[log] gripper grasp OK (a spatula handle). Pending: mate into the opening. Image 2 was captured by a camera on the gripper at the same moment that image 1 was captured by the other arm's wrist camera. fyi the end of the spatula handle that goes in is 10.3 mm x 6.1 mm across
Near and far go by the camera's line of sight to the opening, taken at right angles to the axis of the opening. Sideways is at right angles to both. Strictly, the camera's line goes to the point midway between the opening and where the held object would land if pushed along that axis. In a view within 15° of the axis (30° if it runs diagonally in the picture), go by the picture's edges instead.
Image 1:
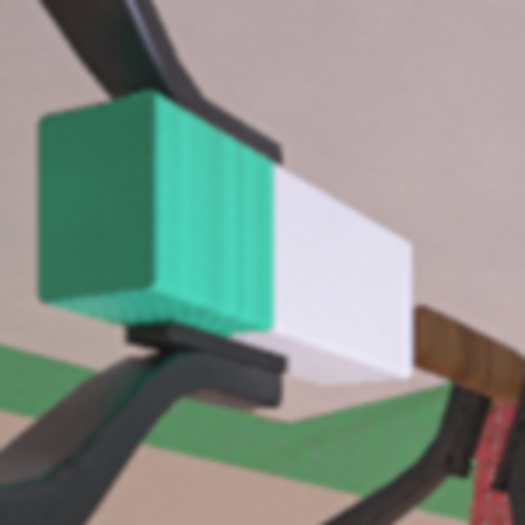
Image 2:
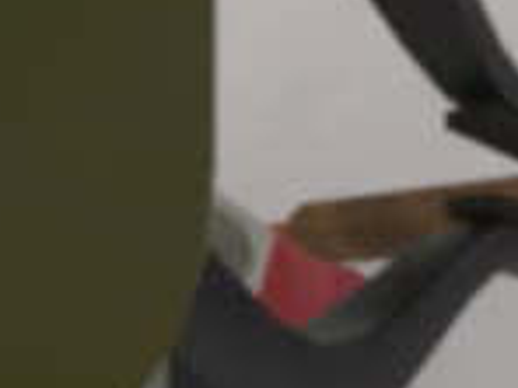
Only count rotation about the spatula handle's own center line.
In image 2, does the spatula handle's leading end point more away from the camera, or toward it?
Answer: Away
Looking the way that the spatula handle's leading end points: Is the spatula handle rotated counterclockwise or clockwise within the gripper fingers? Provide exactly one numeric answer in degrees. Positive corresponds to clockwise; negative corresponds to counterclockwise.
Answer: +22
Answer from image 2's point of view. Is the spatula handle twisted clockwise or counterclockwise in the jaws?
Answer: Clockwise
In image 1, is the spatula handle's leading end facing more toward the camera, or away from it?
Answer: Toward
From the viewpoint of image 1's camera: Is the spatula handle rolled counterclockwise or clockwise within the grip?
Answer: Counterclockwise
